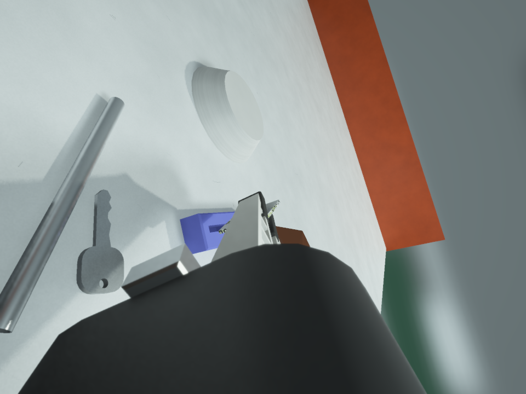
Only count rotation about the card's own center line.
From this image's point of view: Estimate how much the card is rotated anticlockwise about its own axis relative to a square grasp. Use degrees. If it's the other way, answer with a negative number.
-11
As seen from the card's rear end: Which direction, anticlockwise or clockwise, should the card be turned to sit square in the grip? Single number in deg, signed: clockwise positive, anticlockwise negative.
-11
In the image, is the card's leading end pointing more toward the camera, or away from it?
Away
